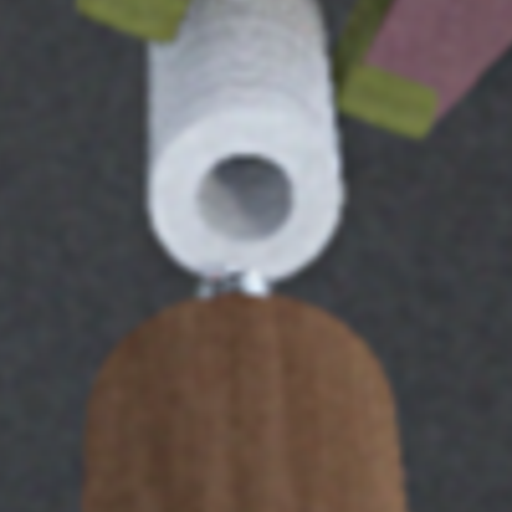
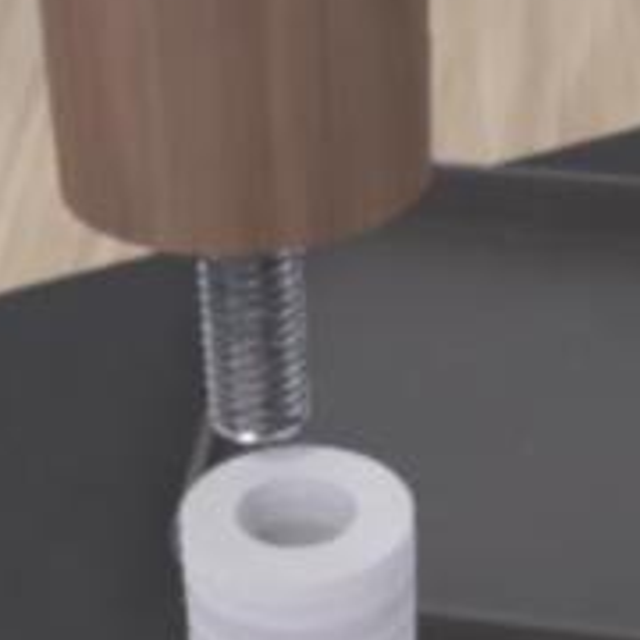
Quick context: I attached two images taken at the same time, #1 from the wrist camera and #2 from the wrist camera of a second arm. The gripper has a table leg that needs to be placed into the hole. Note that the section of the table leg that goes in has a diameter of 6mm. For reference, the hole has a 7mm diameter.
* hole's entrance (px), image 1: [245, 198]
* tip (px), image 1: [235, 302]
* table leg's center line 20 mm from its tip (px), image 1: [241, 460]
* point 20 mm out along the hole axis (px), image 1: [252, 351]
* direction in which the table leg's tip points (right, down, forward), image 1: [-0.01, -0.70, 0.72]
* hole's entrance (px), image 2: [296, 511]
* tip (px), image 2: [259, 418]
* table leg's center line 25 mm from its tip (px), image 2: [236, 20]
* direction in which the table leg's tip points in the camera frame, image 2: [0.05, 0.88, 0.47]
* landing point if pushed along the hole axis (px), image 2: [261, 447]
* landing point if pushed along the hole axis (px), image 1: [234, 287]

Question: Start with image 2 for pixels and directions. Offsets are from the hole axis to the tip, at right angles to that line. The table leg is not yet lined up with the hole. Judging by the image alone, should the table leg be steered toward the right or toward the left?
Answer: Toward the right

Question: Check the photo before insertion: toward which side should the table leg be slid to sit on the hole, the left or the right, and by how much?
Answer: The right, 1.8 mm

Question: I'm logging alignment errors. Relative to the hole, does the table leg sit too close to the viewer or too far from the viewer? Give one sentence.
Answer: It sits too far from the viewer.

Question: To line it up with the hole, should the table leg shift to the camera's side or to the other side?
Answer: the camera's side

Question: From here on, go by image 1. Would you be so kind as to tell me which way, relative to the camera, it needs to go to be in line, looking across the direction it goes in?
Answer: Toward the camera
